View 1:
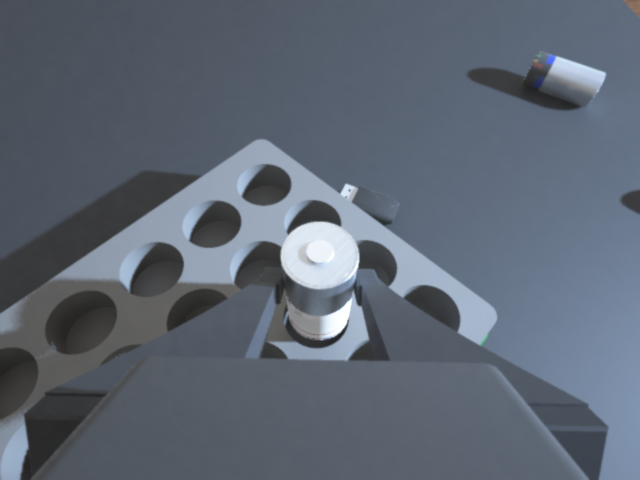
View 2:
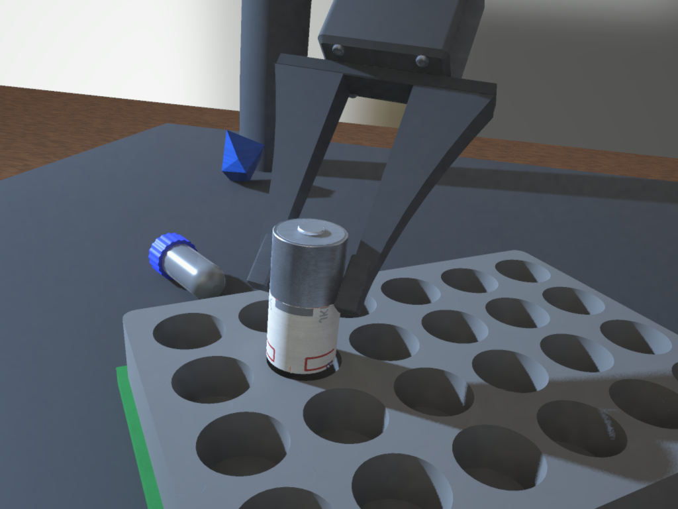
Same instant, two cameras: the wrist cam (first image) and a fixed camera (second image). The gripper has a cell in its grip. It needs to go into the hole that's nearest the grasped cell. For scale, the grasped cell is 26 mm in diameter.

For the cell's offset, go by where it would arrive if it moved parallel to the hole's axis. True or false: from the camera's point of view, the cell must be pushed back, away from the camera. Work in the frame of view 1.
False
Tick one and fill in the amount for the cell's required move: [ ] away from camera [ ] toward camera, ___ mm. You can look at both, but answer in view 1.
Toward camera, 1.4 mm
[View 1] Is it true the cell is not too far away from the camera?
No
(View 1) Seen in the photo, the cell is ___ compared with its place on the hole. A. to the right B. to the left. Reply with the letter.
A
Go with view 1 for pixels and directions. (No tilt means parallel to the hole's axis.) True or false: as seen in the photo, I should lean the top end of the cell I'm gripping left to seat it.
False
